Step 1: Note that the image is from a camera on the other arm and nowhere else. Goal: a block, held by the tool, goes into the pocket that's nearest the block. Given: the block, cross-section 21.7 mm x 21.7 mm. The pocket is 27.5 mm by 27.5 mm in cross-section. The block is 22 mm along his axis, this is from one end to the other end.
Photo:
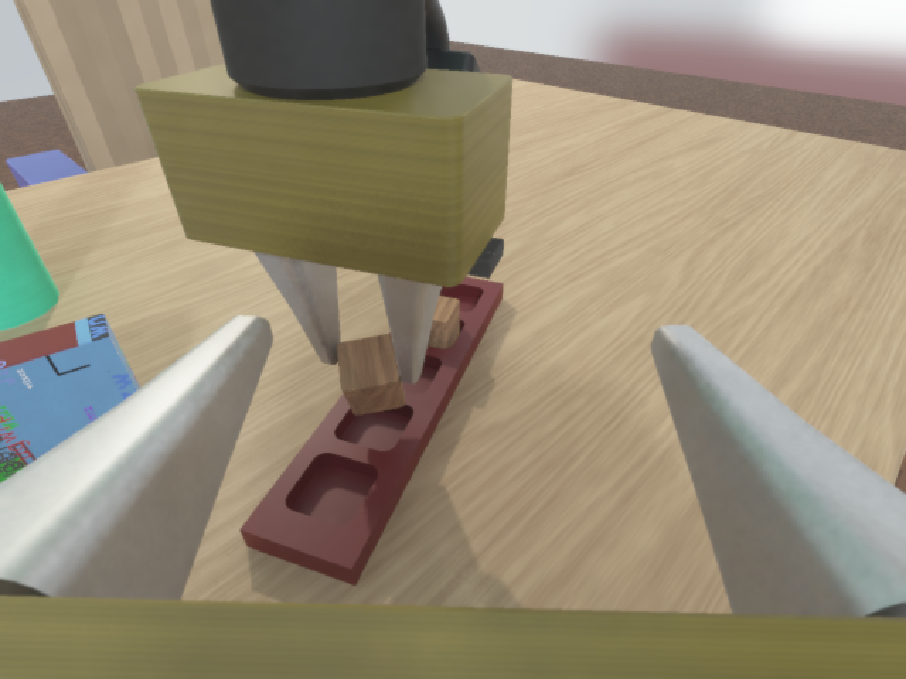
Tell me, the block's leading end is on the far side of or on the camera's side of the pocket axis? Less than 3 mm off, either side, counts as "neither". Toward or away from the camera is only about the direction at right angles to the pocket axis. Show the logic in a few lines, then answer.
Lower end at (376, 387), pocket at (374, 421)
Gap along the axis ≈ 14.1 mm
Pushed straight in, it lands at (379, 411)
Its miss has a component of 8.7 px away from the camera
Scale that way ≈ 1.68 px/mm
Offset = 8.7 / 1.68 = 5.2 mm
Answer: far side
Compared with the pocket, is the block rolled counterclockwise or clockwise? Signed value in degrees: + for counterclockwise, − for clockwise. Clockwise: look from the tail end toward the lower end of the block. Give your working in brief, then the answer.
Across its lower end, its midline runs from (350, 392) to (402, 382)
Matched to the pocket, that would run from (353, 380) to (401, 395)
So it's rolled about 30° counterclockwise
Answer: 30
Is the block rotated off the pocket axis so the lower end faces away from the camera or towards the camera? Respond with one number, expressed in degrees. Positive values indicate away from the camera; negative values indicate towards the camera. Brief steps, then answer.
Lower end at (376, 387)
20 mm back along its center line: (368, 364)
If it were straight, that would be at (372, 350)
The difference has a component of 11.2 px towards the camera
At about 1.62 px/mm, that's 11.2 / 1.62 = 6.9 mm
Its tail end leans asin(6.9 / 20) = 20° that way, so its lower end points away from the camera
Answer: 20
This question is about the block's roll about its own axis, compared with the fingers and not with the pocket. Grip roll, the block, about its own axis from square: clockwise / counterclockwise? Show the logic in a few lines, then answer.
Across its lower end, its midline runs from (350, 392) to (402, 382)
Square in the fingers, that would run from (352, 380) to (401, 394)
So it's rolled about 29° counterclockwise
Answer: counterclockwise
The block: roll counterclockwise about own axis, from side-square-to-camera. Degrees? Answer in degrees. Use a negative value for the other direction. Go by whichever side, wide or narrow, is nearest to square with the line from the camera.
-11
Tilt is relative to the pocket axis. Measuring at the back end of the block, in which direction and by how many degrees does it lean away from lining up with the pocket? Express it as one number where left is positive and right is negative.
+6°
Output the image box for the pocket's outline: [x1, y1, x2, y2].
[329, 392, 417, 454]
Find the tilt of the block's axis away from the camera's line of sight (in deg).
28
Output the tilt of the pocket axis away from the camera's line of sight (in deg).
44
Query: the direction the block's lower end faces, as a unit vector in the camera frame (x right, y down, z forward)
[0.02, 0.53, 0.85]
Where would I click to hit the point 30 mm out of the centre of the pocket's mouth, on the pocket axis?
(367, 367)
